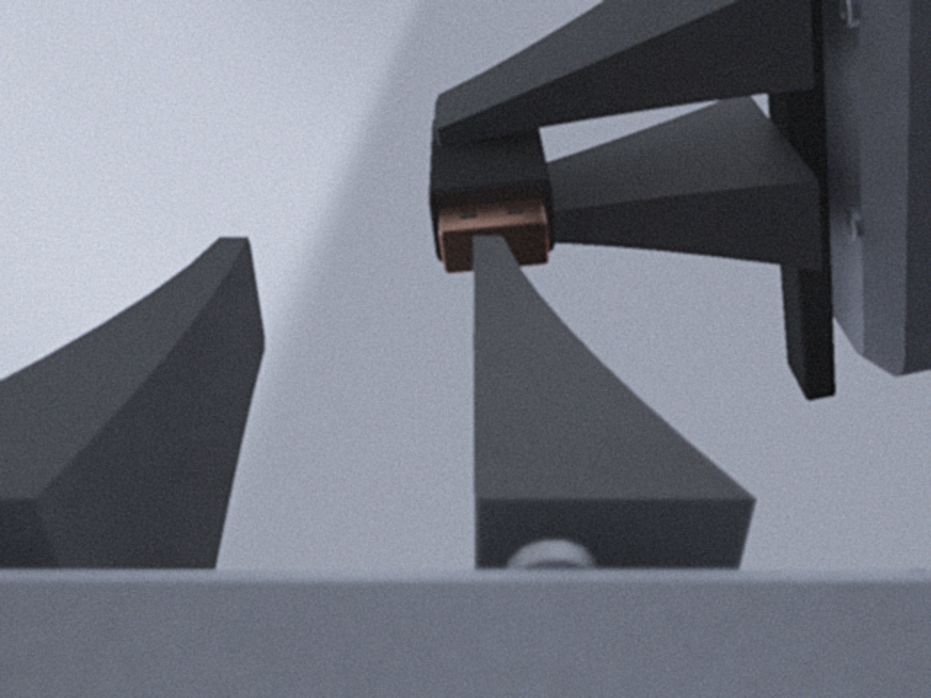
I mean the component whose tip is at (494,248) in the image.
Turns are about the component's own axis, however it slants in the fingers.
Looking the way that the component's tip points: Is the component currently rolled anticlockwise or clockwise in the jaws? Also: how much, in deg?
Anticlockwise, 9 degrees
